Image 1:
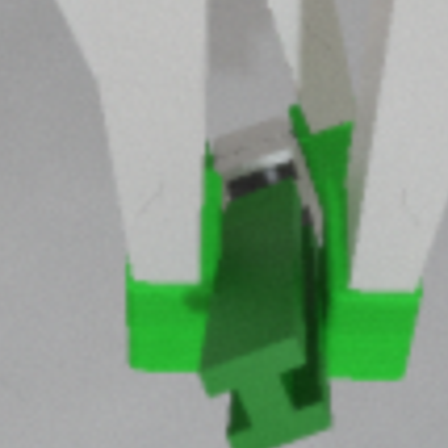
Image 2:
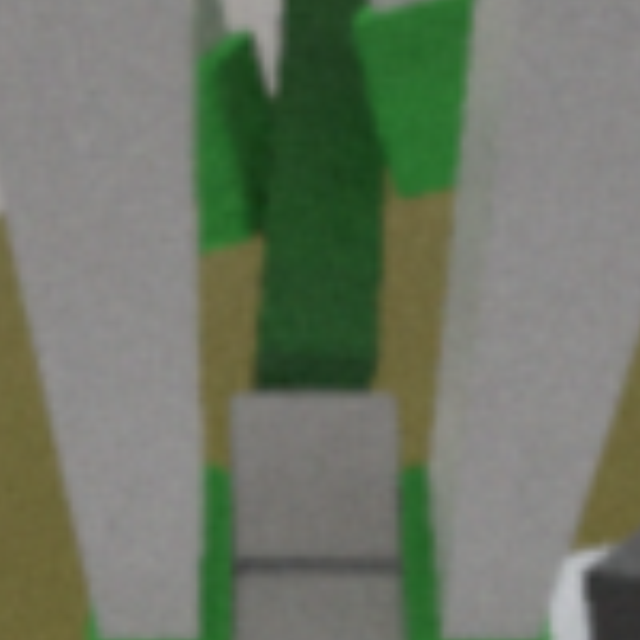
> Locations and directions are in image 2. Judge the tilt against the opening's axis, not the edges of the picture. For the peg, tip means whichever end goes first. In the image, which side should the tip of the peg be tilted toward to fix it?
Right

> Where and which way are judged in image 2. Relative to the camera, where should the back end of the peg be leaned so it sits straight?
Toward the camera

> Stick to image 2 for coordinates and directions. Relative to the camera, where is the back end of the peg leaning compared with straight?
Away from the camera

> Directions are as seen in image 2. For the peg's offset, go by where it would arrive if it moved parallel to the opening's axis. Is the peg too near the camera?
No

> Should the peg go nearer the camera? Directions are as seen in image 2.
Yes

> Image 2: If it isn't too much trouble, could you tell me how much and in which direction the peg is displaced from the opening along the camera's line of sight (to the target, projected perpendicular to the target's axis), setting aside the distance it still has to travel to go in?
1.4 mm away from the camera
